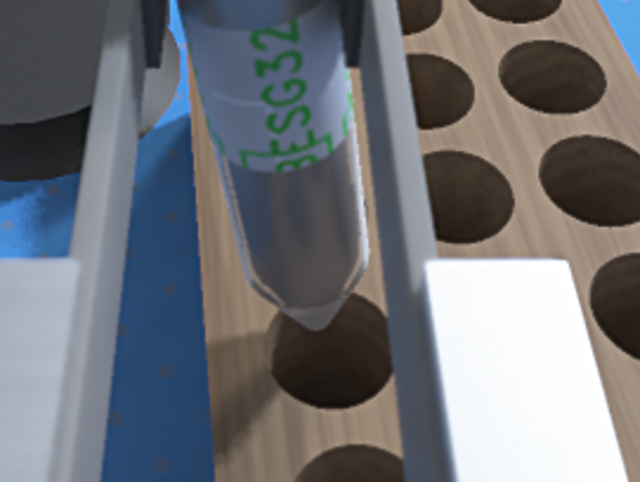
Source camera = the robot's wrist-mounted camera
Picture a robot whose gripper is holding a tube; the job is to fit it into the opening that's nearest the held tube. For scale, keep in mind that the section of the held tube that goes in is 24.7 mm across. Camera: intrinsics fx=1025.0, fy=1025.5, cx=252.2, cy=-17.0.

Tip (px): (316, 316)
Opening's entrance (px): (330, 346)
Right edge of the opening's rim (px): (397, 346)
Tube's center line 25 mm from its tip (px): (303, 243)
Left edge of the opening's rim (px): (264, 345)
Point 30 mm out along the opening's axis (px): (330, 259)
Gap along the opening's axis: 3.7 mm
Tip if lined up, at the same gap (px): (330, 336)

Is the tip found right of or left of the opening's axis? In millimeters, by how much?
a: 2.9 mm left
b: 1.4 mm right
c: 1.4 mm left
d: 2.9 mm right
a

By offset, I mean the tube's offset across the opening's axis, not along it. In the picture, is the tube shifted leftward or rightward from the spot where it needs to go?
It's shifted leftward.

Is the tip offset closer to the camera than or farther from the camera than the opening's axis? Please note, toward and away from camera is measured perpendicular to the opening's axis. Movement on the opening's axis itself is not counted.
Farther

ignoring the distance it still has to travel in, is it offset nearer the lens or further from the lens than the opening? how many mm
further from the lens, 4.4 mm

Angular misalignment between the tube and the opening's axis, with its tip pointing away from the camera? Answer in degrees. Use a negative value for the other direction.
0

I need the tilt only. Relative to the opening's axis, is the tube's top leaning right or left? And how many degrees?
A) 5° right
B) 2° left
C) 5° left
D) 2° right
C

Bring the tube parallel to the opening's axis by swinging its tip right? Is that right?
No
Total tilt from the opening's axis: 5°
